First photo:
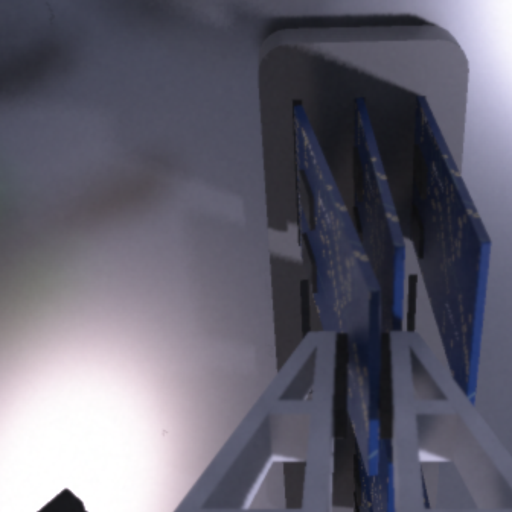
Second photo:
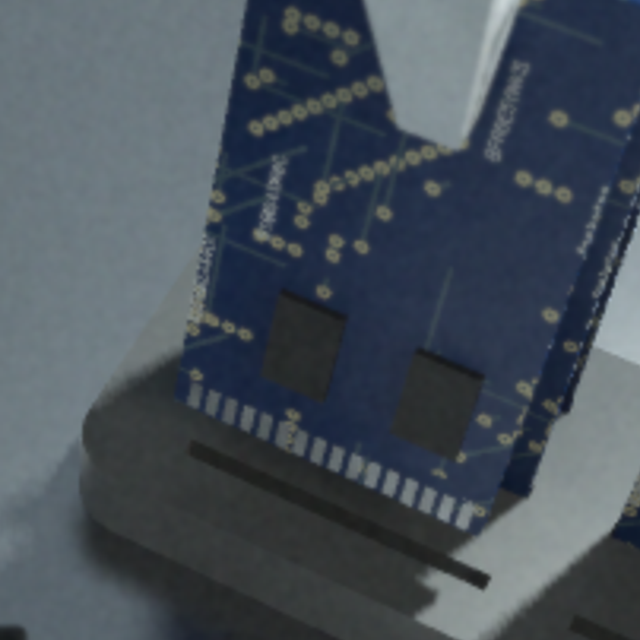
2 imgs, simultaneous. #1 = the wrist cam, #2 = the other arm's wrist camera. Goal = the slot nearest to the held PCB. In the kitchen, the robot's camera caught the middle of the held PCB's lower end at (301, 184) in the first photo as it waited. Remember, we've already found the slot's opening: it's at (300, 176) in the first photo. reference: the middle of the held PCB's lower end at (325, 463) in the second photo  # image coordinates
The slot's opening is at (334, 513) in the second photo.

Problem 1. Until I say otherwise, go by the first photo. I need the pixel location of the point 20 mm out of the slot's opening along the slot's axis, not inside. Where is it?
(304, 221)
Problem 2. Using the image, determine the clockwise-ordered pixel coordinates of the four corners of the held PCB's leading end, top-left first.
(293, 105), (302, 105), (308, 254), (300, 255)
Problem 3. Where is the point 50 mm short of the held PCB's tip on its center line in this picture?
(351, 327)
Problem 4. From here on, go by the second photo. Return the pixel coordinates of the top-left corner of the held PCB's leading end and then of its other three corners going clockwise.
(179, 390), (483, 528), (478, 538), (173, 400)
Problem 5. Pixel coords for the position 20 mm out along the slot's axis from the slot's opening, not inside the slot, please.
(360, 401)
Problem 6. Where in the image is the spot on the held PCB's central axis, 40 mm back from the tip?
(404, 172)
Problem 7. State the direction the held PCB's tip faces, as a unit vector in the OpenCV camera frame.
[-0.11, 0.71, 0.70]
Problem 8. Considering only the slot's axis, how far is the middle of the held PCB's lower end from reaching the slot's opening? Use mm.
7.8 mm
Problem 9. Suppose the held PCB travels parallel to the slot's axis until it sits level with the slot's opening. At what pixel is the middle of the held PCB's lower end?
(316, 505)
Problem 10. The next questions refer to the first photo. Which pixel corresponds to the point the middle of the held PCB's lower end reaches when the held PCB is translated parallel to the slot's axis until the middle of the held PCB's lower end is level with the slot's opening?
(299, 167)
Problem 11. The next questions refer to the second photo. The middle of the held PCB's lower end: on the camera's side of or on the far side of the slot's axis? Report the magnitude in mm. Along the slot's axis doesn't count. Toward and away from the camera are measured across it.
Far side, 0.5 mm
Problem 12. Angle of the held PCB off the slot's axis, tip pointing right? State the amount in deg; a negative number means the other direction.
-2
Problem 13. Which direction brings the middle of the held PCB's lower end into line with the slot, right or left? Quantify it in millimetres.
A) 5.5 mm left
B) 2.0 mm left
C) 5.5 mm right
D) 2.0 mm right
D
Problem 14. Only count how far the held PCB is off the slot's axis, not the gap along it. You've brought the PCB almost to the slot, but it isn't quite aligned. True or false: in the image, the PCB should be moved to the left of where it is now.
False
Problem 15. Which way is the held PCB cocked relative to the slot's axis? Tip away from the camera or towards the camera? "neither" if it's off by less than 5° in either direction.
Towards
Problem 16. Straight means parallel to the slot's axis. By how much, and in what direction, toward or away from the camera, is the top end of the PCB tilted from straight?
6° away from the camera
